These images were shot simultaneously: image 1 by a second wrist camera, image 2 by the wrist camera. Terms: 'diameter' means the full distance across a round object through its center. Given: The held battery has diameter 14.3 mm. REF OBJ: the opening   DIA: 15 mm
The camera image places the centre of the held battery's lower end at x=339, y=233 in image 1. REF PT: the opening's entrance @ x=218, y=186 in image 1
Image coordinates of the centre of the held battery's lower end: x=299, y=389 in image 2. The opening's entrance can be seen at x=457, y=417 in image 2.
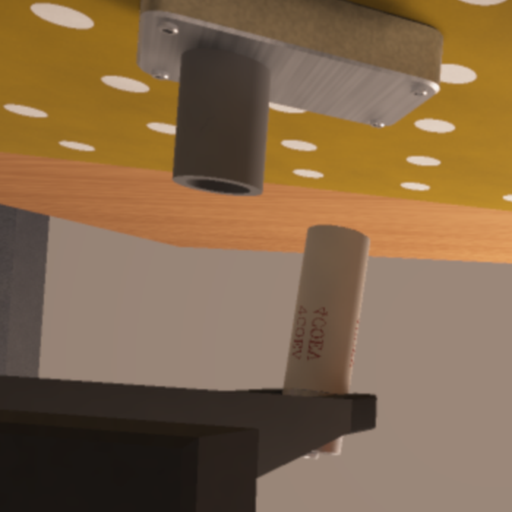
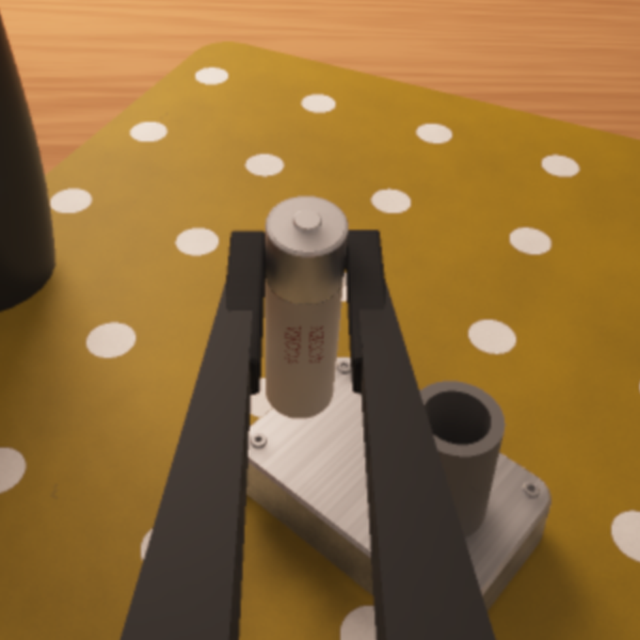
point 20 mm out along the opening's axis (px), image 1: x=212, y=268
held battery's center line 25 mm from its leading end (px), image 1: x=323, y=340
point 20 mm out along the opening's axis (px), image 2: x=468, y=351
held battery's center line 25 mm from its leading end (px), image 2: x=302, y=314
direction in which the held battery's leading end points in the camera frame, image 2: [-0.04, 0.74, 0.67]
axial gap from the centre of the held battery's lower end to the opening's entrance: 10.8 mm
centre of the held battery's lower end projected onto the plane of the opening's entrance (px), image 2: x=297, y=424
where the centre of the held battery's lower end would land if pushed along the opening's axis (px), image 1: x=342, y=187

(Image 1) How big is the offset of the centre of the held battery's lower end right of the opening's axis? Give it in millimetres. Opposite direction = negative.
28.1

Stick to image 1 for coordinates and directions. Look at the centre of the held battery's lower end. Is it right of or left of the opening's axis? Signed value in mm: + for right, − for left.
28.1

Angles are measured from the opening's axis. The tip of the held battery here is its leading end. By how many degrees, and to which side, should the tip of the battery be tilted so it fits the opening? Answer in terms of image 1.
4° to the left

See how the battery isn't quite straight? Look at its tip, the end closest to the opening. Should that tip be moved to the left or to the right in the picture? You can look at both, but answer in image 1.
Left

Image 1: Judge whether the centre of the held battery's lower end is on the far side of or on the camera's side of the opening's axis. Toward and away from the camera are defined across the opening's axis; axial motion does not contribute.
camera's side

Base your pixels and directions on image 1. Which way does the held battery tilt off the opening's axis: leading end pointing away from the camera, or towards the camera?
away
